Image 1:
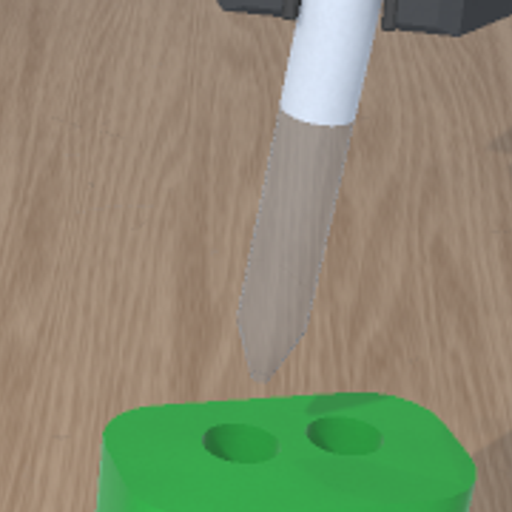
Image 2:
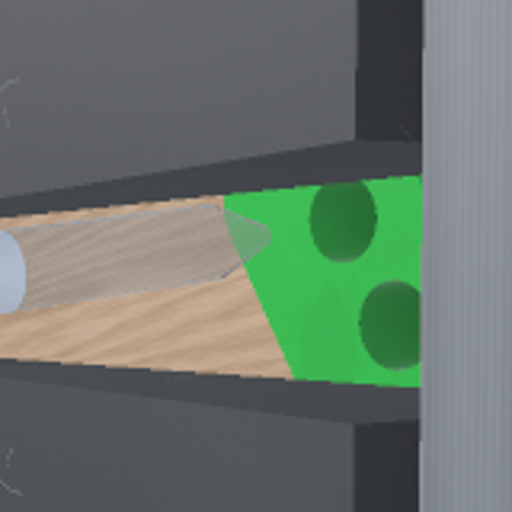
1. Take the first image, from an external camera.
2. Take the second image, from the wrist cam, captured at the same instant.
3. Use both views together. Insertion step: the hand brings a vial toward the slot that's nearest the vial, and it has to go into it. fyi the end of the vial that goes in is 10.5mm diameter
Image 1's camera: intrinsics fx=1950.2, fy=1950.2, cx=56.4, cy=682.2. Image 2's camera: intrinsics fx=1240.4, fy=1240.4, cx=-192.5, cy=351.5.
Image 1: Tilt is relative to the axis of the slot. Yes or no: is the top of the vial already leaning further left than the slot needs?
no
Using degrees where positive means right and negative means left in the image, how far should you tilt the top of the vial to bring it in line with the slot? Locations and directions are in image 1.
-4°
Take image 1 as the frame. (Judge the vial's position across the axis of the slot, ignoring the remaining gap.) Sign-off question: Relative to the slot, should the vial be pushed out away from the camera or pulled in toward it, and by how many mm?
Out away from the camera, 1.8 mm
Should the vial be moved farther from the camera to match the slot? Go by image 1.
Yes
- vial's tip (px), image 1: [259, 378]
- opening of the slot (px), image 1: [241, 443]
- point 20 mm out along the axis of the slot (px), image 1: [256, 326]
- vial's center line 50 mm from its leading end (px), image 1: [329, 55]
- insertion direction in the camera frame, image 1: [-0.06, 0.80, 0.60]
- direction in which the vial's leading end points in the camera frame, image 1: [-0.13, 0.78, 0.62]
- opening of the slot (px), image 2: [342, 219]
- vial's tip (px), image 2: [265, 235]
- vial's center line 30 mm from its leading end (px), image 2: [85, 260]
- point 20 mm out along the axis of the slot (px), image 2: [229, 224]
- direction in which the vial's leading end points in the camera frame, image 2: [0.92, -0.14, 0.36]
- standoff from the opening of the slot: 0.0124 m
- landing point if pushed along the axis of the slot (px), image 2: [333, 231]
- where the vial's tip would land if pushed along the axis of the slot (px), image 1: [249, 450]
